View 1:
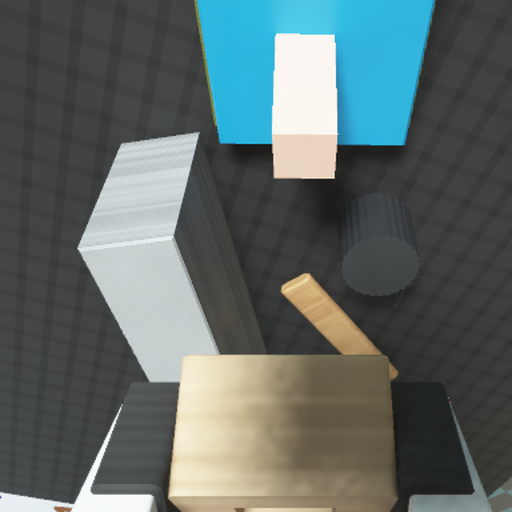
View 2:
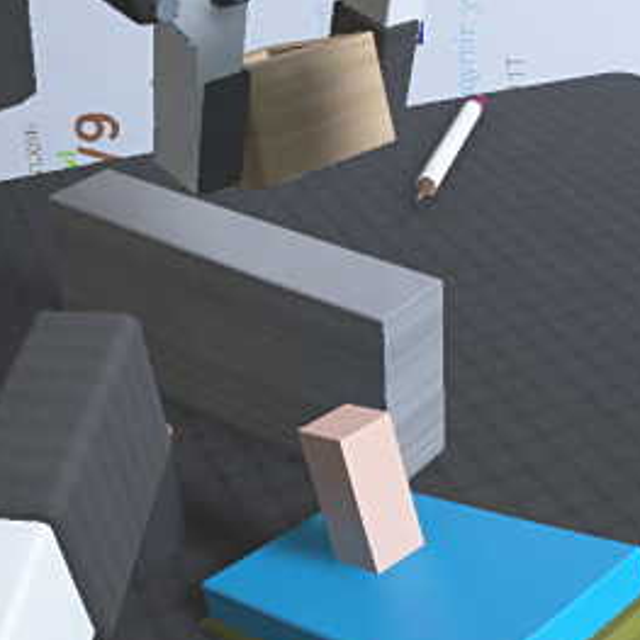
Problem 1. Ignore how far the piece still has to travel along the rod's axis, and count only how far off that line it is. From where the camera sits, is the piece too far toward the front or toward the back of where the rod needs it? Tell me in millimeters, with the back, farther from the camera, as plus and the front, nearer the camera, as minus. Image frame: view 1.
+1.0 mm
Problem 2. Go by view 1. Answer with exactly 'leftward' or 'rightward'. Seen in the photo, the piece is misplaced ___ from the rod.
leftward
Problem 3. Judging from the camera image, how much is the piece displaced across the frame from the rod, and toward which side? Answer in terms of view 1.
2.6 mm toward the left
